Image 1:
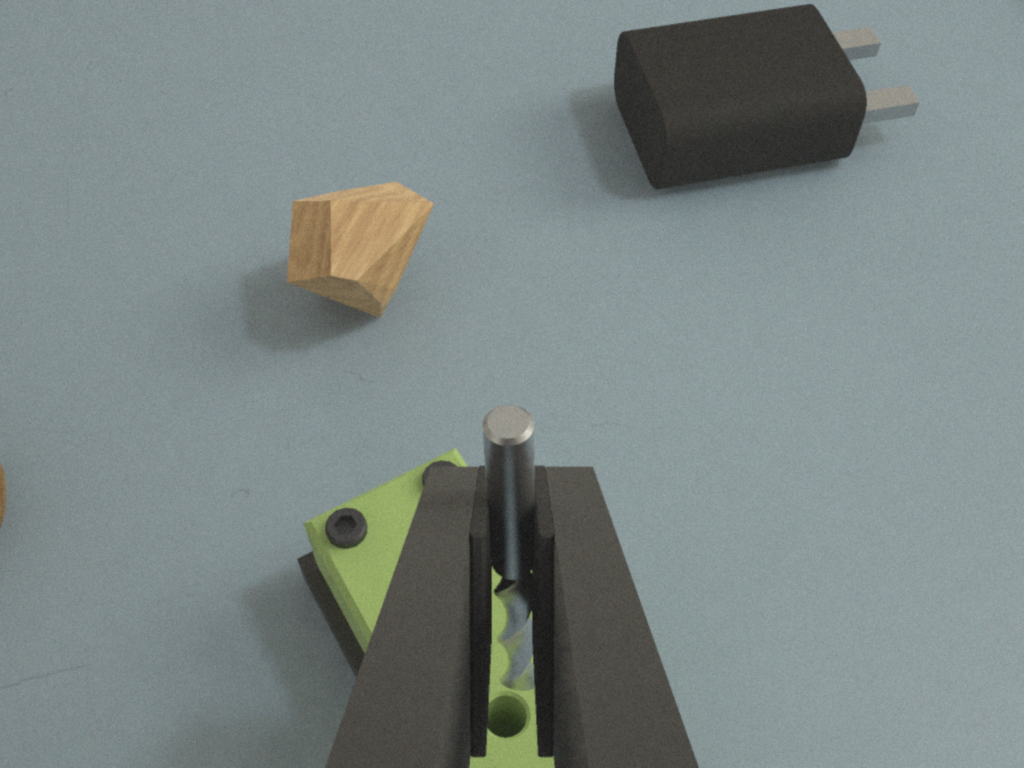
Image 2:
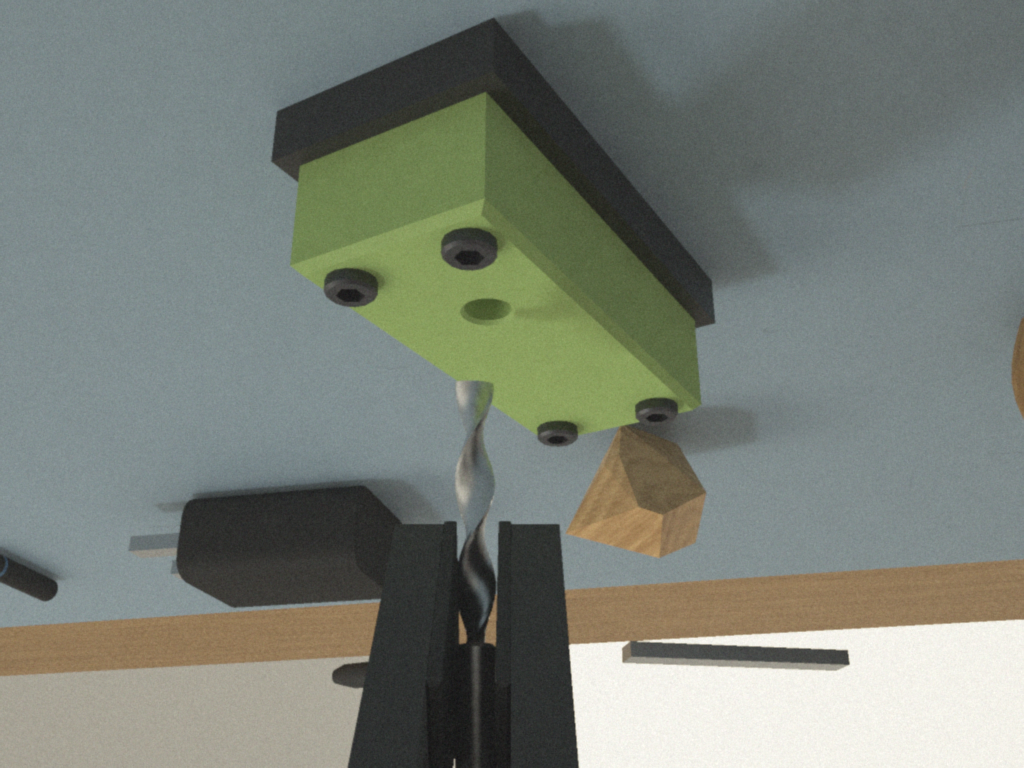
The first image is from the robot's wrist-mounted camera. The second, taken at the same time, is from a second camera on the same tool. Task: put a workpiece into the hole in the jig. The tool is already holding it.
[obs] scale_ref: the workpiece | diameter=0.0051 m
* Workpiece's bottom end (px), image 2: (474, 383)
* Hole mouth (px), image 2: (487, 312)
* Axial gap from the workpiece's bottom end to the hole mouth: 9.8 mm
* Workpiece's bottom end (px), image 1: (517, 682)
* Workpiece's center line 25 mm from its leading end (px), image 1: (514, 597)

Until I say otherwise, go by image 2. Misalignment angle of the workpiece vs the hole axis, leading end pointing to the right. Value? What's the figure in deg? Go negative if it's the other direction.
-1
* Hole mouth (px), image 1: (505, 715)
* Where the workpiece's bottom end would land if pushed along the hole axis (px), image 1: (516, 705)

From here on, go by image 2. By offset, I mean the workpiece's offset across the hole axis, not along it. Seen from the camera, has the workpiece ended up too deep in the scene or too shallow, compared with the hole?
Too deep

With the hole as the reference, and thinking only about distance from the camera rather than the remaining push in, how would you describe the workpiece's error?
Further from the camera than the target

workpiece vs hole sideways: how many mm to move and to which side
1.7 mm, right

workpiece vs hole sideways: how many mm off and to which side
1.7 mm, left
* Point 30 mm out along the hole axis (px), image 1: (504, 637)

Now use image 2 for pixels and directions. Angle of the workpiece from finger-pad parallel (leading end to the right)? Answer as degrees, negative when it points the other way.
-1
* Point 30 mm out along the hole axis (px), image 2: (485, 528)
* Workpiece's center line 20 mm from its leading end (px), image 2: (475, 534)
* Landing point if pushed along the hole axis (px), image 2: (475, 317)

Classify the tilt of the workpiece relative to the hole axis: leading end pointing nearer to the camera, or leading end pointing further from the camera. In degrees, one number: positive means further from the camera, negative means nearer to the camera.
-4

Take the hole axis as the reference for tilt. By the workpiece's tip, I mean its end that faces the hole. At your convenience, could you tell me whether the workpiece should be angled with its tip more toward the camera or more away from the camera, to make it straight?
Away

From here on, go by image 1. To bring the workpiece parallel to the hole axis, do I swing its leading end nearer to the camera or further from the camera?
Further
